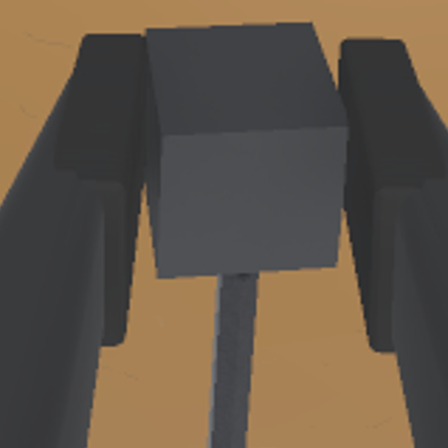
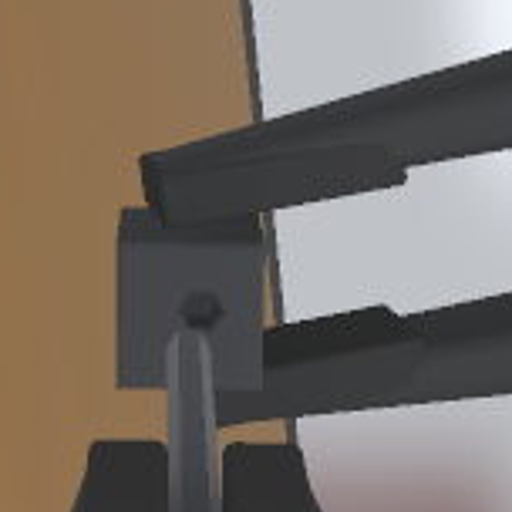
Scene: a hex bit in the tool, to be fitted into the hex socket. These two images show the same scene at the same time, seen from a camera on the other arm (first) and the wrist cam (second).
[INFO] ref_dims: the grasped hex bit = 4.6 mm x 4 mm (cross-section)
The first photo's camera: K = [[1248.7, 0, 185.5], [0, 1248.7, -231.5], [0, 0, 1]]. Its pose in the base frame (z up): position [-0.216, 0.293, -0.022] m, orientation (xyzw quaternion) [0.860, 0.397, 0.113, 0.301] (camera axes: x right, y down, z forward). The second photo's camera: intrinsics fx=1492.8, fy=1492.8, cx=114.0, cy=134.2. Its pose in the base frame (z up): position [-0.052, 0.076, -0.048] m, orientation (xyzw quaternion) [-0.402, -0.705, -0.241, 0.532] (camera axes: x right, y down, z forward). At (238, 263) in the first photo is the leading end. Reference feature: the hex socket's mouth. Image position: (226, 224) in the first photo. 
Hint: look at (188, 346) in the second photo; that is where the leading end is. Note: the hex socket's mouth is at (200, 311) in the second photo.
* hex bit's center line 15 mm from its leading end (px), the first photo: (231, 370)
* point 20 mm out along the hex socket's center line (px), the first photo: (218, 371)
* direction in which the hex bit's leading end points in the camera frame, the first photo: [0.03, -0.92, -0.38]
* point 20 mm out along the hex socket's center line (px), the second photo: (204, 374)
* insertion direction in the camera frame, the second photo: [0.04, -0.20, 0.98]
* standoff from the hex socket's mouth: 6.7 mm
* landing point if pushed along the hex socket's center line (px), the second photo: (187, 326)
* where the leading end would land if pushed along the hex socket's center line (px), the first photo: (241, 213)

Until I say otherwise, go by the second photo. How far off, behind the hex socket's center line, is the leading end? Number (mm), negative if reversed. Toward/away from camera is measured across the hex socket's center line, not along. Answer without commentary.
1.6

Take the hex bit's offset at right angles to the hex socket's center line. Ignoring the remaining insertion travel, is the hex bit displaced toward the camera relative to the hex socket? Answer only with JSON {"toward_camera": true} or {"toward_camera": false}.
{"toward_camera": false}
